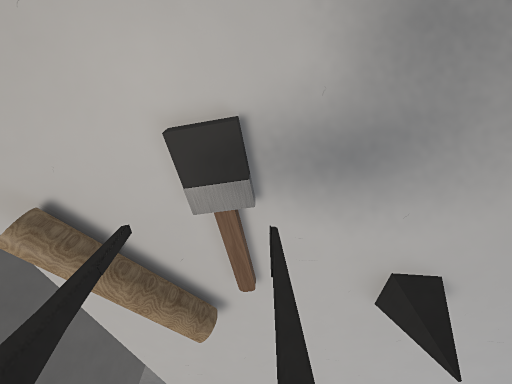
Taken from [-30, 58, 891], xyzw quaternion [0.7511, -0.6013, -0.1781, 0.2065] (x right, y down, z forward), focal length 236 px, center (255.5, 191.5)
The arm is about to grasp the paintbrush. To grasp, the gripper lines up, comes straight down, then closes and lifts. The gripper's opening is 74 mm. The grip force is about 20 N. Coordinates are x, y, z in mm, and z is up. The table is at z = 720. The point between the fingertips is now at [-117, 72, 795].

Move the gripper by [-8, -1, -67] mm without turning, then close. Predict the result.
It's held firmly, and lifts cleanly.

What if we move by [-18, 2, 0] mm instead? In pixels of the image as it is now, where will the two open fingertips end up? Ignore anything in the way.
[129, 251] and [258, 252]

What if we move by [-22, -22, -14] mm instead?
[177, 246] and [293, 247]
